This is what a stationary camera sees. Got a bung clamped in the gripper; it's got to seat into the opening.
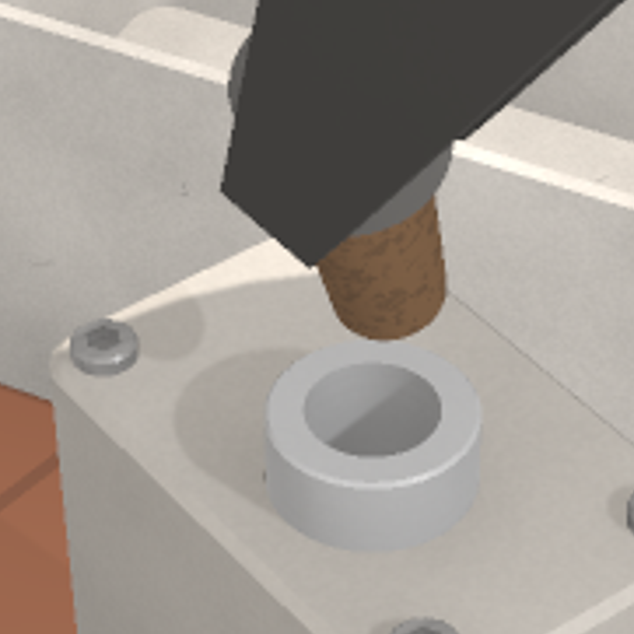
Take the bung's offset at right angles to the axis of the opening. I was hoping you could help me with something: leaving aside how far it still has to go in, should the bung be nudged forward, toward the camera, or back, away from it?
forward
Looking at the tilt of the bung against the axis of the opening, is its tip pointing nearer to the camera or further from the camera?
Further
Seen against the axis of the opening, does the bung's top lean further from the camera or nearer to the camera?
Nearer
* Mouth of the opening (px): (372, 409)
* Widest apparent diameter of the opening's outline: 138 px
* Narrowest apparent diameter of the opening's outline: 94 px
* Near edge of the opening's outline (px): (372, 457)
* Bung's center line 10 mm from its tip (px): (372, 229)
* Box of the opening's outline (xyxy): [303, 362, 441, 457]
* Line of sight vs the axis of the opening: 47°
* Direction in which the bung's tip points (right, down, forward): [0.16, 0.45, 0.88]
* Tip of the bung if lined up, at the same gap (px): (373, 309)
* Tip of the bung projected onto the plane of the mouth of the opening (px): (388, 389)
